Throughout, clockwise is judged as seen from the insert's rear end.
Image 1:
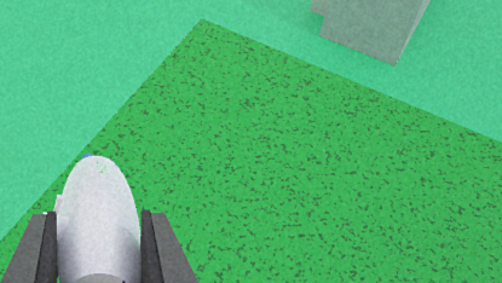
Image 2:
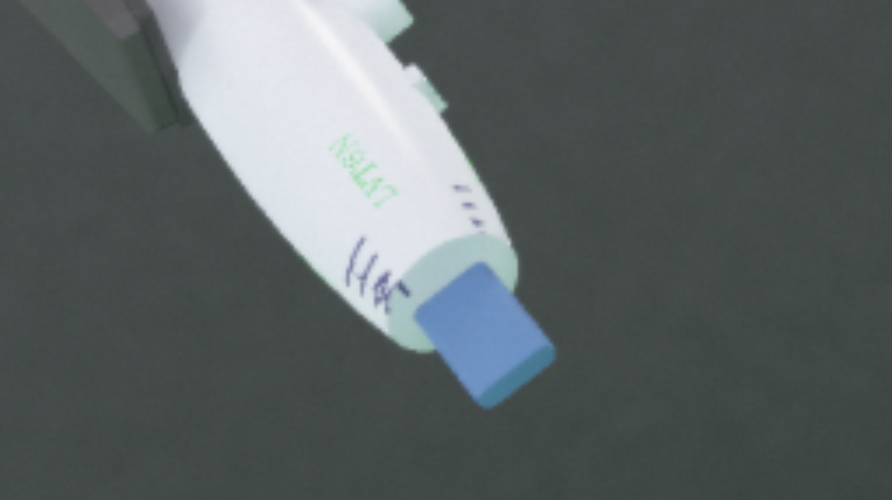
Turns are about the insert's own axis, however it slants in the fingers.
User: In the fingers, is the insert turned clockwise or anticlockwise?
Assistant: Clockwise
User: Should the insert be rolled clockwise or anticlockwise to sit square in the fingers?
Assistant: Anticlockwise
